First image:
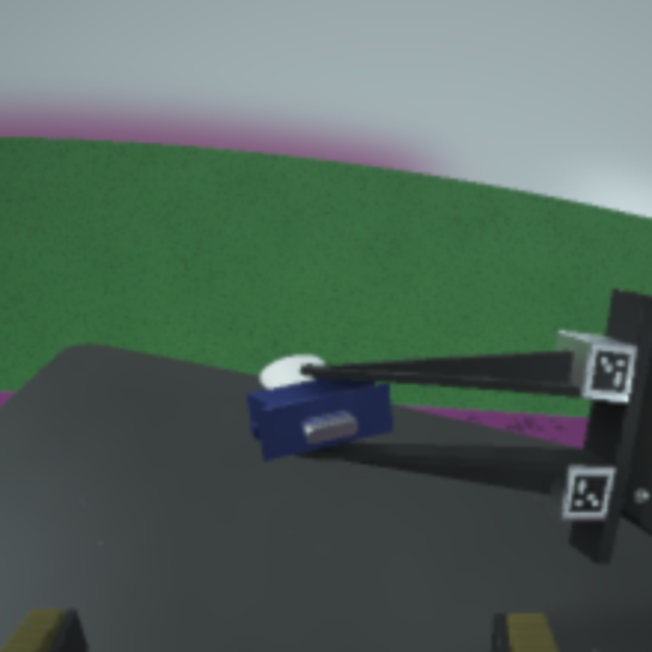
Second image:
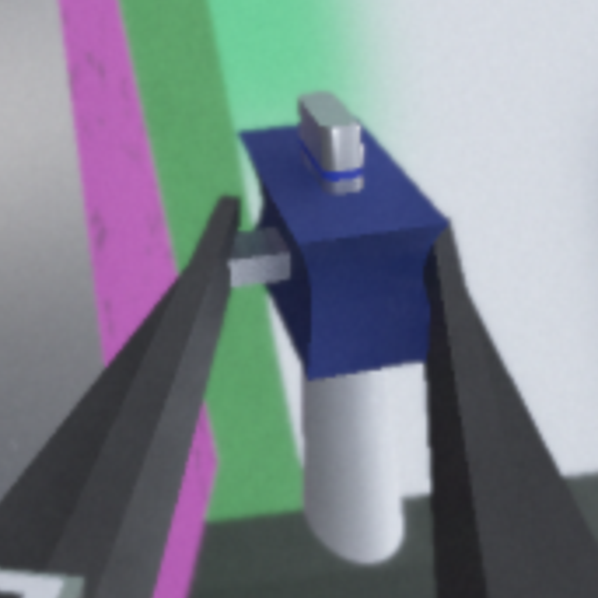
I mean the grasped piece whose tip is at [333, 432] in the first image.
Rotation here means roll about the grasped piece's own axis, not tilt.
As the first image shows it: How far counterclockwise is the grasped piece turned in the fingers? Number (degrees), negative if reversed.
15
